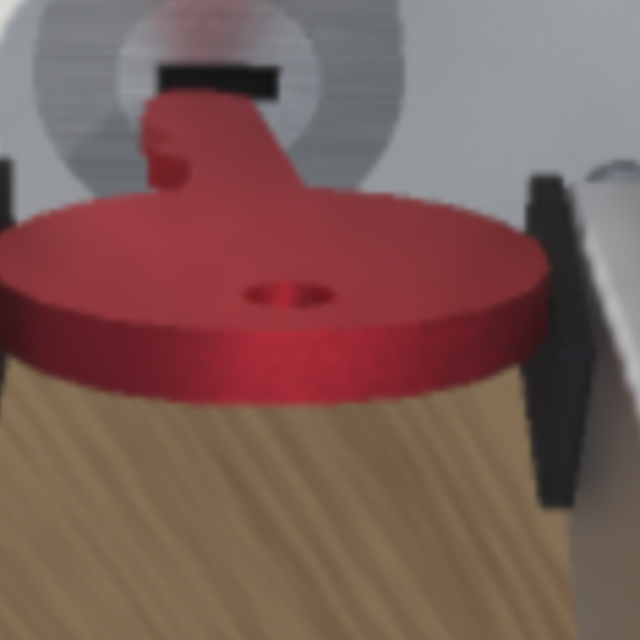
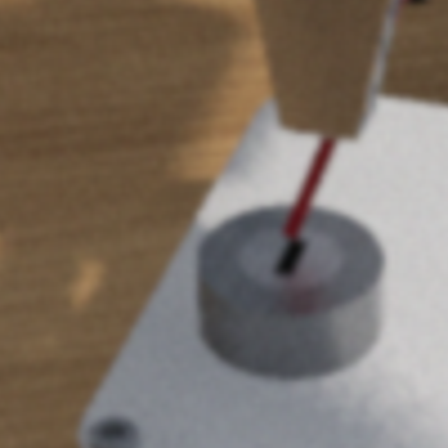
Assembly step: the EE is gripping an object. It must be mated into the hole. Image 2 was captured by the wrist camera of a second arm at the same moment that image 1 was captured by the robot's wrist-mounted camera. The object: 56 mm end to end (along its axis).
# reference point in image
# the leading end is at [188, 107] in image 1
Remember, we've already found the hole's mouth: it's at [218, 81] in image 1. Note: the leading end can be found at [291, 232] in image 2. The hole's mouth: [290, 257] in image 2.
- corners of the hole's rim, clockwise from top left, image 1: [156, 61], [280, 65], [279, 101], [156, 97]
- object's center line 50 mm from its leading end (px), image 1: [286, 324]
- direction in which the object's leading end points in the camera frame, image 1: [-0.15, -0.31, 0.94]
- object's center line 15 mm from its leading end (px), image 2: [323, 156]
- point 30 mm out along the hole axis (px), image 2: [290, 61]
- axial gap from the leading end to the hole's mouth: 3 mm
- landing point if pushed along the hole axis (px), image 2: [291, 249]
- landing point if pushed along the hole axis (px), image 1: [190, 86]
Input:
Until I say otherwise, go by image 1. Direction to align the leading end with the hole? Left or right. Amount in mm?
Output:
right, 2 mm
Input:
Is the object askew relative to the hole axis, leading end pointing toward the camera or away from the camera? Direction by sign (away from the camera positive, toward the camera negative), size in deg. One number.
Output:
19
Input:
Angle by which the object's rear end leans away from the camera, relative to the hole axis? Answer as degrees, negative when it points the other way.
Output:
-19
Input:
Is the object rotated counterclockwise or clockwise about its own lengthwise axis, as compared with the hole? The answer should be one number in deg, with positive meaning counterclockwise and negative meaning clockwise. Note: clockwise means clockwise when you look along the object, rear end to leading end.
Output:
0
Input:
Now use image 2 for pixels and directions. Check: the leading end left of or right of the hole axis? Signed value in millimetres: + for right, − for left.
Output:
0
